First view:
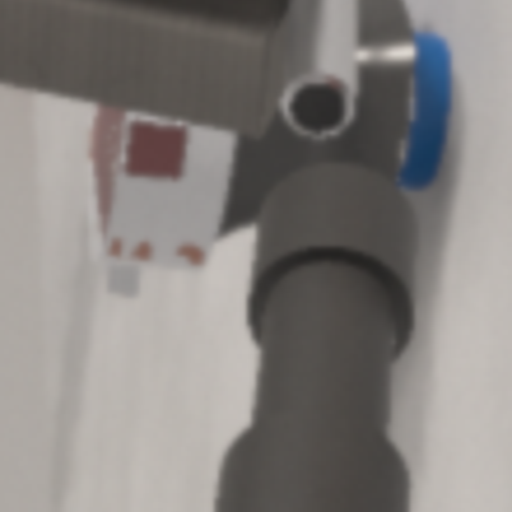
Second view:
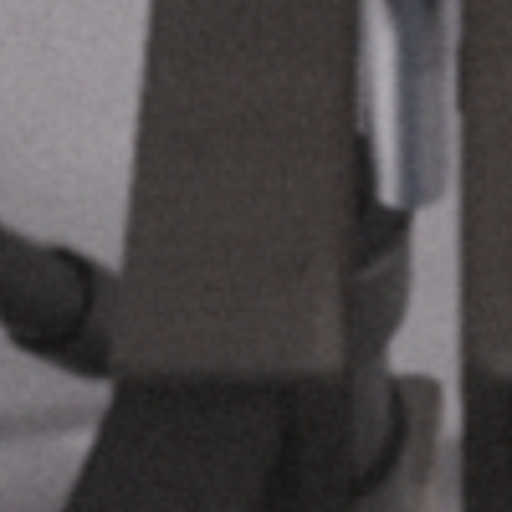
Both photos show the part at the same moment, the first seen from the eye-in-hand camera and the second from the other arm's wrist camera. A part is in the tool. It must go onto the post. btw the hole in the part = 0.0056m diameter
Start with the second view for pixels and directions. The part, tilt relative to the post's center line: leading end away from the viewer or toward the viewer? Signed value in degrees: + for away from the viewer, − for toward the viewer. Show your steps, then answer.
Leading end at (319, 202)
10 mm back along its center line: (319, 285)
If it were straight, that would be at (324, 280)
The difference has a component of 4.9 px toward the viewer
At about 14.37 px/mm, that's 4.9 / 14.37 = 0.3 mm
Its rear end leans asin(0.3 / 10) = 2° that way, so its leading end points away from the viewer
=> 2

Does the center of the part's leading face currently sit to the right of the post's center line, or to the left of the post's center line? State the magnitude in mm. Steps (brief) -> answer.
Leading end at (319, 202), post at (411, 174)
Gap along the axis ≈ 7.0 mm
Pushed straight on, it lands at (315, 142)
Its miss has a component of 94.6 px to the left
Scale that way ≈ 17.28 px/mm
Offset = 94.6 / 17.28 = 5.5 mm
=> 5.5 mm left

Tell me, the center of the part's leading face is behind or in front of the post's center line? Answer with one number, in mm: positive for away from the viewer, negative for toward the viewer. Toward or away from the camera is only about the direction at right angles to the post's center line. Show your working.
The second view: leading end at (319, 202), post at (411, 174)
The first view: leading end at (338, 229), post at (318, 108)
Let g be the gap along the axis, d the offset away from the second view's camera, and s the offset to the right in the second view
s ≈ -5.5 mm
In the second view it looks 1.6 mm out along the axis: 0.5 g - 0.87 d - 0.03 s = 1.6
In the first view it looks 1.7 mm across the axis (right is positive): 0.99 d + 0.11 s = 1.7
Solving: g = 6.9 mm, d = 2.3 mm
=> 2.3
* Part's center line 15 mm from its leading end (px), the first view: (326, 353)
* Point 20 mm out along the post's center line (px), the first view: (312, 259)
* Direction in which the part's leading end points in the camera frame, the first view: [0.03, -0.63, 0.78]
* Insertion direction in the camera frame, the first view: [0.00, -0.61, 0.79]
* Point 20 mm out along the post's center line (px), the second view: (413, 333)
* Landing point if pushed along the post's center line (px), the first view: (339, 178)

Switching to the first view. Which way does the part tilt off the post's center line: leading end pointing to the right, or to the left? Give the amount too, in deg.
2° right
